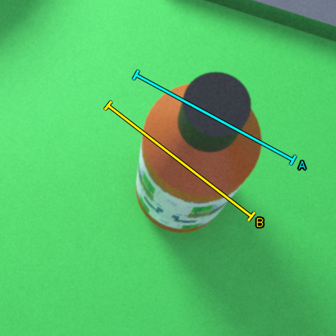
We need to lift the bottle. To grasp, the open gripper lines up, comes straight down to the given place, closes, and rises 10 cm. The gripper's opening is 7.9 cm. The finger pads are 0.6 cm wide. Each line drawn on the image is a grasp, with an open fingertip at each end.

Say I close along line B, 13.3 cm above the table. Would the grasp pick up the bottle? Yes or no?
No
